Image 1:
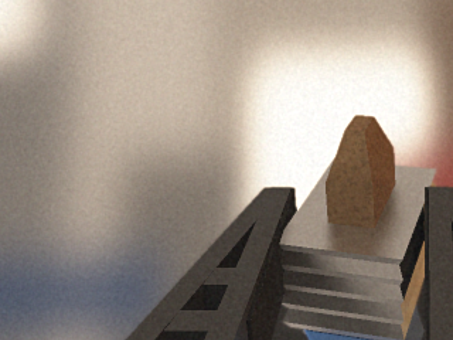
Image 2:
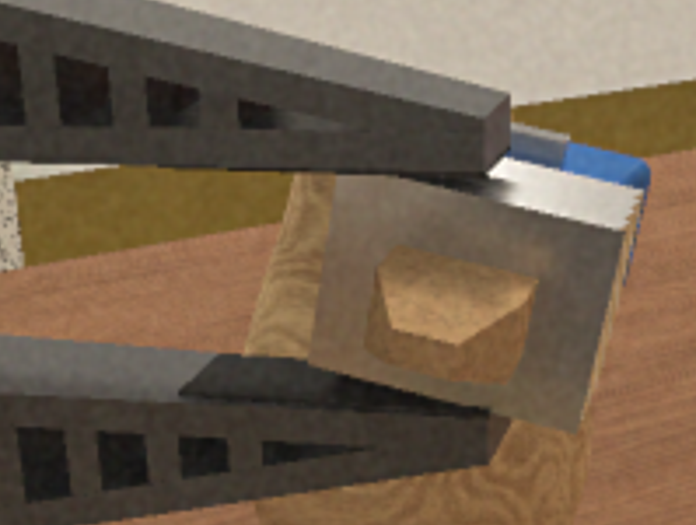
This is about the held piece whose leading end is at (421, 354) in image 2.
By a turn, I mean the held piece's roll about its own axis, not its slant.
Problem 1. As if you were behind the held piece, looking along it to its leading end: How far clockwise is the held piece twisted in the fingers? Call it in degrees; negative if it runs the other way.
-12
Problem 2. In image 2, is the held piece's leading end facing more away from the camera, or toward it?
toward
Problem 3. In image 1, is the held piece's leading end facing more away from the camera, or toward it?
toward
